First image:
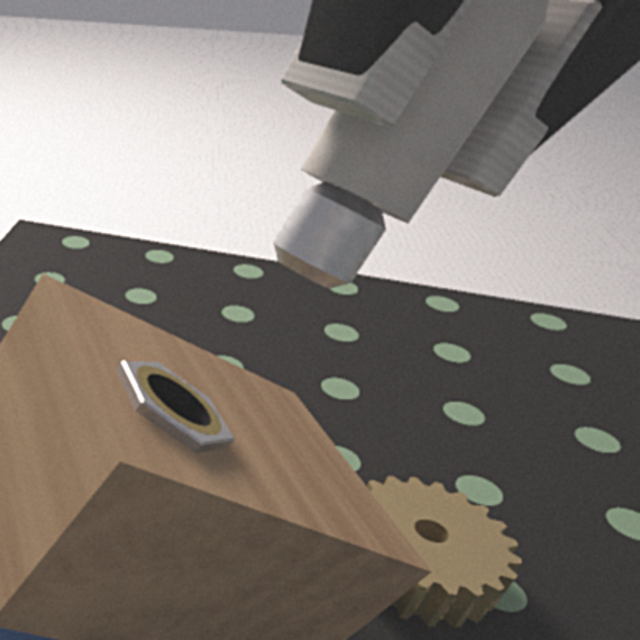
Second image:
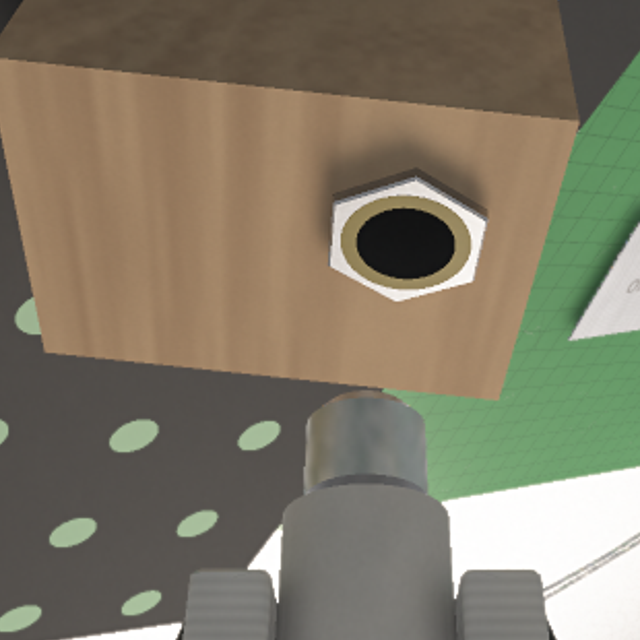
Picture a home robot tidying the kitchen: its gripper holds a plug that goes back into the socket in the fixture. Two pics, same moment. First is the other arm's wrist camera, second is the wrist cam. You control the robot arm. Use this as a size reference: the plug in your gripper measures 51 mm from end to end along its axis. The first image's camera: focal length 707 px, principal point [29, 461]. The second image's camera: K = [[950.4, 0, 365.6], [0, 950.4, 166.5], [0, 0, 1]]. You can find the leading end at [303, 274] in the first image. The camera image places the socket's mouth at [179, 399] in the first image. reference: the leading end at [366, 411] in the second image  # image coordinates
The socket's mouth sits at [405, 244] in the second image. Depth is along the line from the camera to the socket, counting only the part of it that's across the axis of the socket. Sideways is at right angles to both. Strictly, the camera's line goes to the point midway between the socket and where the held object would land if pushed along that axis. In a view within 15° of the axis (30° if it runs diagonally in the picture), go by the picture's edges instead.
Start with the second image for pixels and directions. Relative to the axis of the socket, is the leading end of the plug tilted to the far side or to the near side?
Near side

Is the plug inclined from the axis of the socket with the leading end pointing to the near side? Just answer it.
Yes

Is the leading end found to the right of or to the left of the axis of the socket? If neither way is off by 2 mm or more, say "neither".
Left

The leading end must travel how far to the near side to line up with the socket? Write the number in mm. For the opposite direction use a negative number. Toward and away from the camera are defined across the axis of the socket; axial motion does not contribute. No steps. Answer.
0.0

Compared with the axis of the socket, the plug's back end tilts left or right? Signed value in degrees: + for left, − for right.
-4
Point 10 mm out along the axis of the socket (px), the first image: [212, 358]
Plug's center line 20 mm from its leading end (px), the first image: [376, 159]
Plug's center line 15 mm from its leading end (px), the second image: [366, 528]
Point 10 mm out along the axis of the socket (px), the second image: [403, 293]
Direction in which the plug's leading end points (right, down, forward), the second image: [0.00, -0.74, 0.68]
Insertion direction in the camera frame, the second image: [0.06, -0.64, 0.77]
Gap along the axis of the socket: 30.6 mm
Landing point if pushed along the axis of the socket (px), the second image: [378, 242]
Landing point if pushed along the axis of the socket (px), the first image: [194, 405]

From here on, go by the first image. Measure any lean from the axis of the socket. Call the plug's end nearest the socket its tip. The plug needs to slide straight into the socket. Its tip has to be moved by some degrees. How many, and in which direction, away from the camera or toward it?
3 degrees, away from the camera.

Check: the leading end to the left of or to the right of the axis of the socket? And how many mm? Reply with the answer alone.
3.0 mm right

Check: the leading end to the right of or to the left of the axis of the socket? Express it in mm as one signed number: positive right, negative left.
3.0
